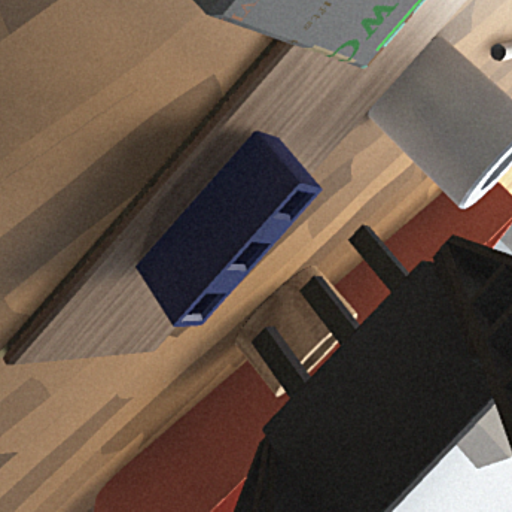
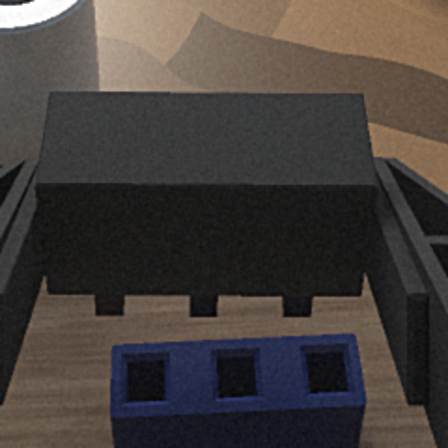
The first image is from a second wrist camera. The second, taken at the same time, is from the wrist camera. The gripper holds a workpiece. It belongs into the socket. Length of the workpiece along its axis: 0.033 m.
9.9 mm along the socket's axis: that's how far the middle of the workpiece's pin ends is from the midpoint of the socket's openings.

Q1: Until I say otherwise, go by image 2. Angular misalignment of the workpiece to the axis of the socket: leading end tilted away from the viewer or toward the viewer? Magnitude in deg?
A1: Toward, 2 deg
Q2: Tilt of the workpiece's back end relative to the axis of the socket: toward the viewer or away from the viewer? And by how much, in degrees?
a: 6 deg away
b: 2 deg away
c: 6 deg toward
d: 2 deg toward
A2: b
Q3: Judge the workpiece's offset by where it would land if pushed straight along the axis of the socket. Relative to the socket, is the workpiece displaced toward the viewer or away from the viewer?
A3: Away from the viewer
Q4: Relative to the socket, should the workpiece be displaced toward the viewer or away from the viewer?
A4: Toward the viewer
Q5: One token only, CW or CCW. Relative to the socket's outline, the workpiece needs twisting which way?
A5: CCW
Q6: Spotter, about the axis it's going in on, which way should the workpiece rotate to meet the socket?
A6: Counterclockwise
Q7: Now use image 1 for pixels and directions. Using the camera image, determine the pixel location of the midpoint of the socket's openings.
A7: (249, 256)
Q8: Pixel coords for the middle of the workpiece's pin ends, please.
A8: (310, 283)
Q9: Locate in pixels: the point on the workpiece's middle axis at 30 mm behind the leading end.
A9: (429, 437)
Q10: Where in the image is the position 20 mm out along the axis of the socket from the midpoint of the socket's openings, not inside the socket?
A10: (319, 350)
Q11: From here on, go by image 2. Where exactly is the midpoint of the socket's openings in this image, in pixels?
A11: (236, 374)
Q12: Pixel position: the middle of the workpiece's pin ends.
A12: (203, 303)
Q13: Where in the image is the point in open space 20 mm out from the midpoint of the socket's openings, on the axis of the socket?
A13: (239, 292)
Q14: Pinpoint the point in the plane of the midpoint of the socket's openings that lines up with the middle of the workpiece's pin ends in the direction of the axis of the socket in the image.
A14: (203, 342)
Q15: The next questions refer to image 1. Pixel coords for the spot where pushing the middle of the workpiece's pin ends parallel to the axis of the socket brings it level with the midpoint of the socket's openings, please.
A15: (277, 240)
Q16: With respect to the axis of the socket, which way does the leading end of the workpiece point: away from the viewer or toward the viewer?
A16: Toward
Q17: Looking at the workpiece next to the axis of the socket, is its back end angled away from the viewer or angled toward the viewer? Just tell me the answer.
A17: Away
